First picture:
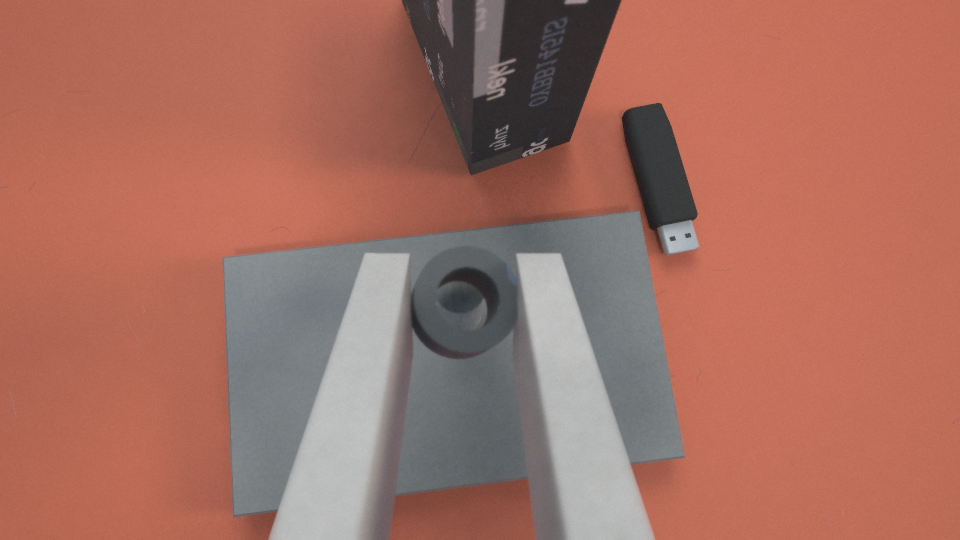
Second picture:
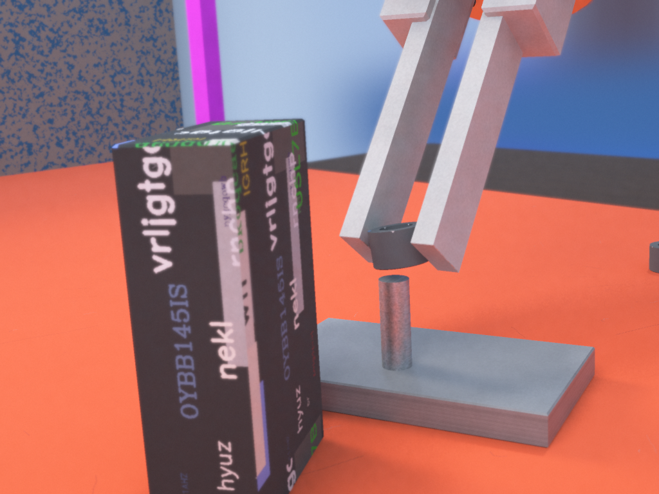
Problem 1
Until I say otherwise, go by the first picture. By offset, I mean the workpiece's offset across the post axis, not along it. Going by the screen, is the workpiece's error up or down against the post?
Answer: The error is down on the screen.
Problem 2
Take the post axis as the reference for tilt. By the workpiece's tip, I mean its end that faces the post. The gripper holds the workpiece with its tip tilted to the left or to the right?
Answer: The tip is tilted to the left.
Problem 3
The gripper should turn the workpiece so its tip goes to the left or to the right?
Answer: So the tip goes to the right.
